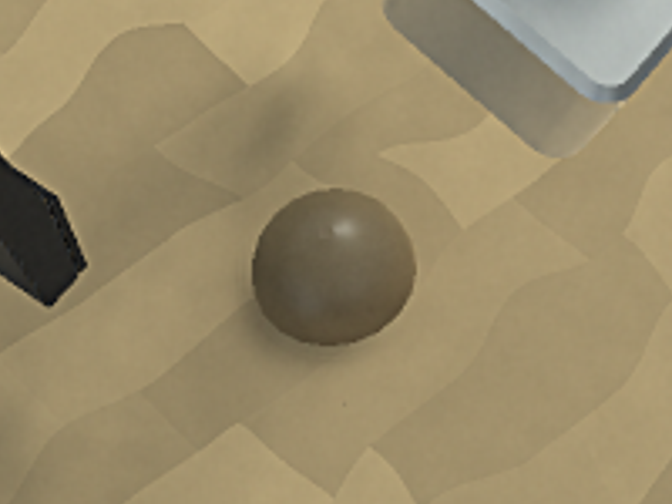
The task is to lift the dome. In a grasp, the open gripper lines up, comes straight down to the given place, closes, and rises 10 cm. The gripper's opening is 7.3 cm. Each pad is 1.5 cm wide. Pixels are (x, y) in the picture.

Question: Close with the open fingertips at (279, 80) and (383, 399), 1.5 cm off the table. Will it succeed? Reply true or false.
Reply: false
